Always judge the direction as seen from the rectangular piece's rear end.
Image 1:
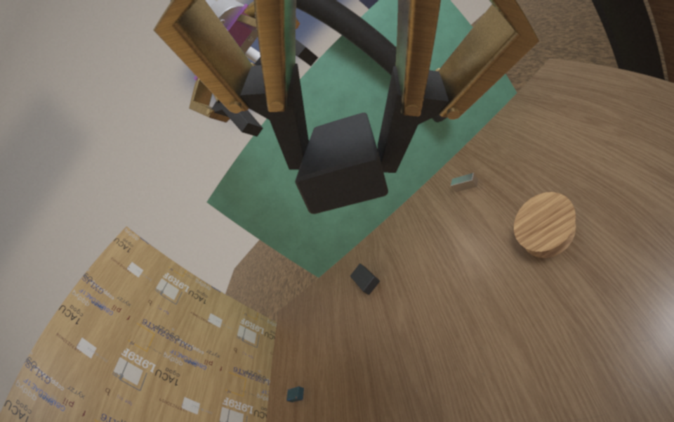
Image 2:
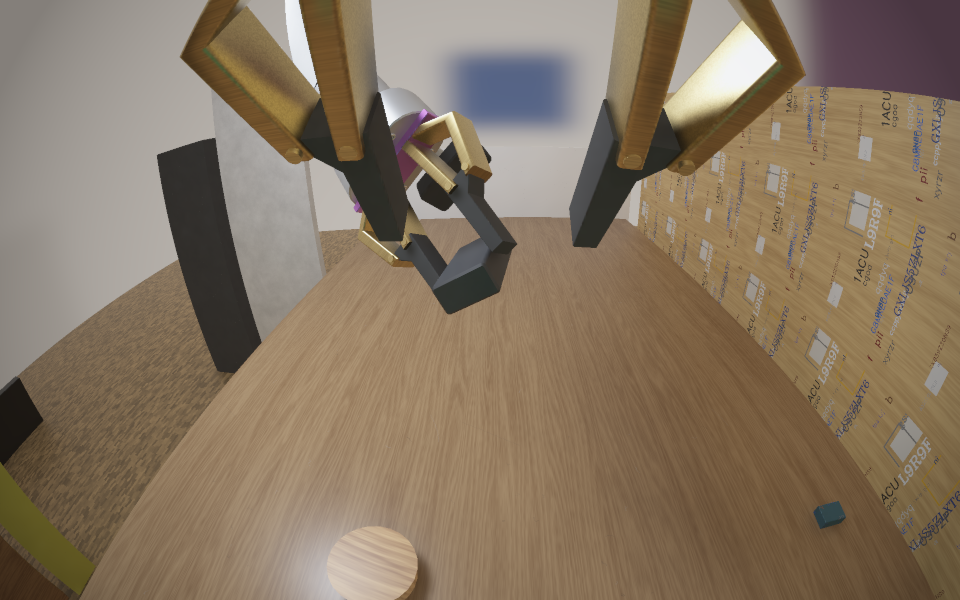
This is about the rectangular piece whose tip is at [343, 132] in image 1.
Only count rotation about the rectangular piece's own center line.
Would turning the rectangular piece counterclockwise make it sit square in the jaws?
No
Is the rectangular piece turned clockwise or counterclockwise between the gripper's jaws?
Counterclockwise
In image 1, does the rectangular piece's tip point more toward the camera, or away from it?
Away
